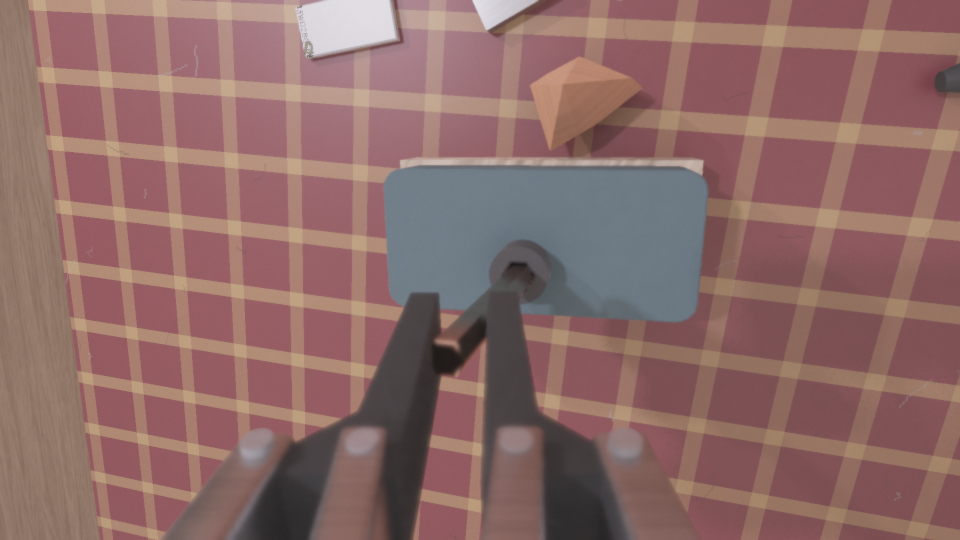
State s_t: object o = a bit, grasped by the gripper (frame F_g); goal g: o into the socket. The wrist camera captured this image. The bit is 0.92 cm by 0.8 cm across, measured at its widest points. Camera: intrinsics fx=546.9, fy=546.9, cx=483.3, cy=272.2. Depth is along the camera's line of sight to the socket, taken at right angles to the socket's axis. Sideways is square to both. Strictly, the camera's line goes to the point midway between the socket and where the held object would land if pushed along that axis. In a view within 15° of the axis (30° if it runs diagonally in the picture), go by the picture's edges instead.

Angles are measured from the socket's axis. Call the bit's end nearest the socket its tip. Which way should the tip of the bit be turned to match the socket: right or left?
Left

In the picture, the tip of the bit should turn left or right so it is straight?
left

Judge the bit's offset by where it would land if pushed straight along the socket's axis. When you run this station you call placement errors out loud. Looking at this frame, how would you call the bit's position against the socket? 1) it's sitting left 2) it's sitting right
2

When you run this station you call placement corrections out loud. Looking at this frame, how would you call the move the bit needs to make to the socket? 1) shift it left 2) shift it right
1
